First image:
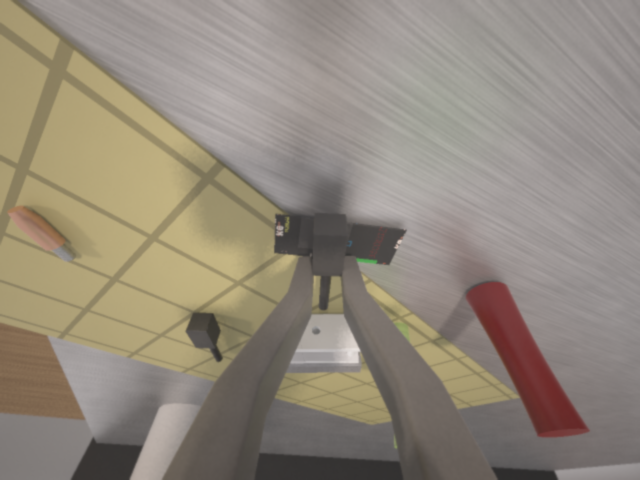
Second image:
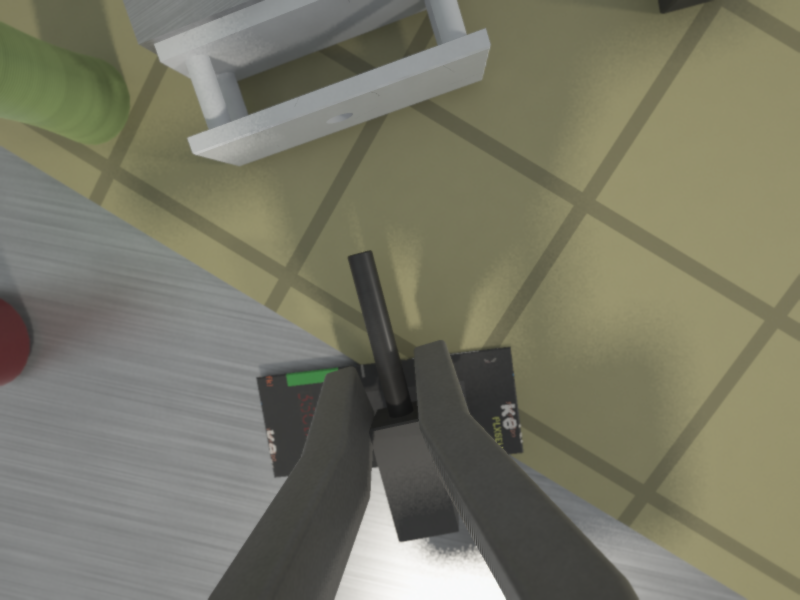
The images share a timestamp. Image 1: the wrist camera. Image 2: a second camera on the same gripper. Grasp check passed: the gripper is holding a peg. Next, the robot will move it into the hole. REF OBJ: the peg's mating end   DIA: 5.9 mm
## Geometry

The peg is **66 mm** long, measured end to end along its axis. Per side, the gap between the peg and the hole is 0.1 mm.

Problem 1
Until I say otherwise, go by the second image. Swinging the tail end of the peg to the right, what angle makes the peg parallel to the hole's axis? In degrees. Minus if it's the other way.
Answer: 3
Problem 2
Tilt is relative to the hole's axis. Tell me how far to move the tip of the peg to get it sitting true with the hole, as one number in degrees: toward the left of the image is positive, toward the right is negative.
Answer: 3°
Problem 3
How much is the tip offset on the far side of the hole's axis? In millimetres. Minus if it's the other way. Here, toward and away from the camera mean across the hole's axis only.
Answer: 1
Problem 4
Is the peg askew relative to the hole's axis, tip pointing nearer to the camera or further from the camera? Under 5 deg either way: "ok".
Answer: ok
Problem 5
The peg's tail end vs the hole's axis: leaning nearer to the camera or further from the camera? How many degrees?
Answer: 1 deg further
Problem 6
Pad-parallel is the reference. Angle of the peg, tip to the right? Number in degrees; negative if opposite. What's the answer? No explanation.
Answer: 4
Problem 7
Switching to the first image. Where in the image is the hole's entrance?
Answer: (316, 330)
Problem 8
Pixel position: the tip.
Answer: (323, 306)
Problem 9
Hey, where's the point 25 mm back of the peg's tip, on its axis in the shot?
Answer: (325, 281)
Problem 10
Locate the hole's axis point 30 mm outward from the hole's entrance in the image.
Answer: (314, 306)
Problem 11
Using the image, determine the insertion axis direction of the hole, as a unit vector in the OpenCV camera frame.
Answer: [0.00, 0.74, 0.68]
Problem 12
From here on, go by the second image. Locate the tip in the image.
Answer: (359, 252)
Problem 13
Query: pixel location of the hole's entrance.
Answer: (339, 118)
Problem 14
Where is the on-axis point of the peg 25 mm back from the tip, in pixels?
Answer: (387, 357)
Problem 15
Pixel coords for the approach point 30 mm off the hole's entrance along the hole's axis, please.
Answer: (382, 249)
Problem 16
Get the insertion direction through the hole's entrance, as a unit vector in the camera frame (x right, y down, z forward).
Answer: [-0.31, -0.95, -0.11]
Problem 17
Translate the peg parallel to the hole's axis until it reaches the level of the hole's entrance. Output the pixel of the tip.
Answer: (318, 126)
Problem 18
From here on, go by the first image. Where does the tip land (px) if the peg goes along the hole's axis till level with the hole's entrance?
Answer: (324, 329)
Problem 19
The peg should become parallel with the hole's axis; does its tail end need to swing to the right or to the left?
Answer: Left
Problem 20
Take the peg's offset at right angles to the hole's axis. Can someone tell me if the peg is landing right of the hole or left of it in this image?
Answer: It's landing right of it.
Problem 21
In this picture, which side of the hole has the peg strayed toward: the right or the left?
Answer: It has strayed toward the right.
